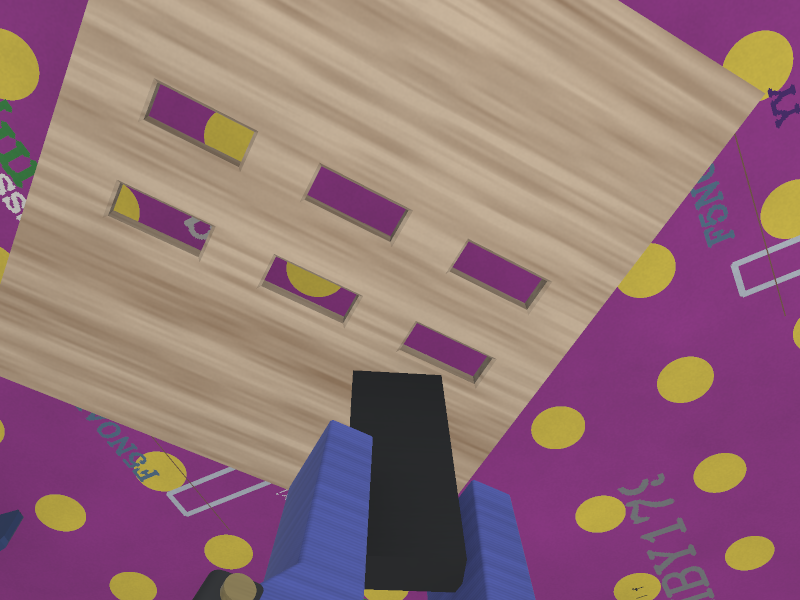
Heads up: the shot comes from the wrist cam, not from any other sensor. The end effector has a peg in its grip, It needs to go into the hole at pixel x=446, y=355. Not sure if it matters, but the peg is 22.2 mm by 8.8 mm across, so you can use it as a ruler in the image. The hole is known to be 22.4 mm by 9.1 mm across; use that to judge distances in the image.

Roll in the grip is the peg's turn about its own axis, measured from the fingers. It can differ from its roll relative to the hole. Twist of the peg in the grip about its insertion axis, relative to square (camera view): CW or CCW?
CCW

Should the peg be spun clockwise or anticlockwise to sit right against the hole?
clockwise

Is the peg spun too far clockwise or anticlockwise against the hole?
anticlockwise

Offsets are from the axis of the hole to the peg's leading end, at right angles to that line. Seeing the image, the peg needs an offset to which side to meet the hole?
The right

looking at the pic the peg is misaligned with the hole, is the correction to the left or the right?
to the right

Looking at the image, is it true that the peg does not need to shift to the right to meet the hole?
No

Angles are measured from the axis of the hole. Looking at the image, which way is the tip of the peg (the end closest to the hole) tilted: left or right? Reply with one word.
left

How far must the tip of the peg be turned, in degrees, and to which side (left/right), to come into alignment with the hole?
2 degrees, right

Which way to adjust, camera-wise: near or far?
Near.

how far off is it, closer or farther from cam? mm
farther, 4.3 mm
